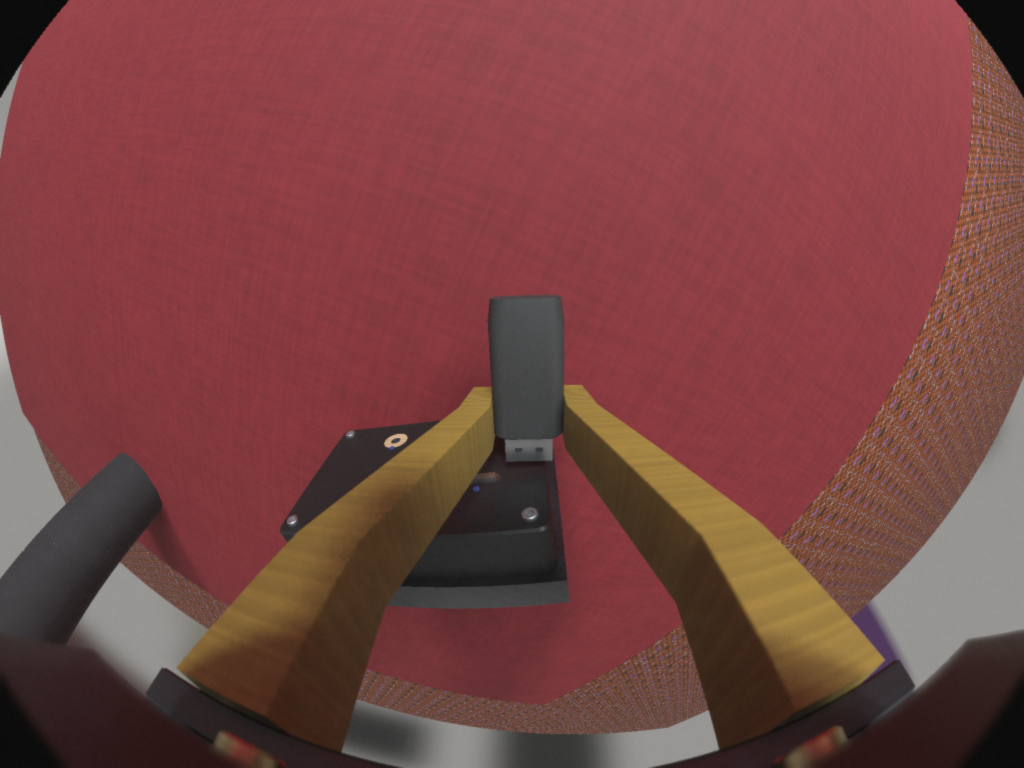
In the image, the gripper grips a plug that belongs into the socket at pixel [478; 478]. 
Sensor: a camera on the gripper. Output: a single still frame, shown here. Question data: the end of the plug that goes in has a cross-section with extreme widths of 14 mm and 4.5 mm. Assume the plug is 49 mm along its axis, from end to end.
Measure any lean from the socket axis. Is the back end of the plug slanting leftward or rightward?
It slants rightward.
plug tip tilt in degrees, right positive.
-8
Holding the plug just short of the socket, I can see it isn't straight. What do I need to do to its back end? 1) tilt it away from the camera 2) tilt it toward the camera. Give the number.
2
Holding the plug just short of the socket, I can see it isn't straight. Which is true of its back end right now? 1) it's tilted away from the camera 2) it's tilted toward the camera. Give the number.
1
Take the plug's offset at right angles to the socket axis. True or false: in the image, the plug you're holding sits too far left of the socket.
False
